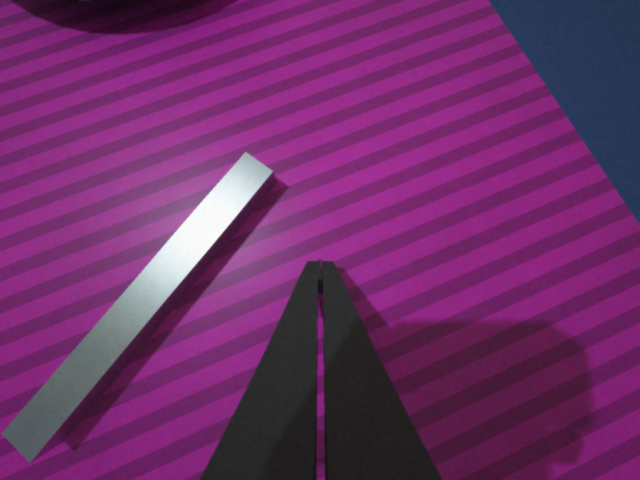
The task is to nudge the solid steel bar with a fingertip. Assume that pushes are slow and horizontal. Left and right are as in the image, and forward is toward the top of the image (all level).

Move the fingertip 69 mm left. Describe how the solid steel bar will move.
It slides, and turns counterclockwise by about 15° (seen from above).
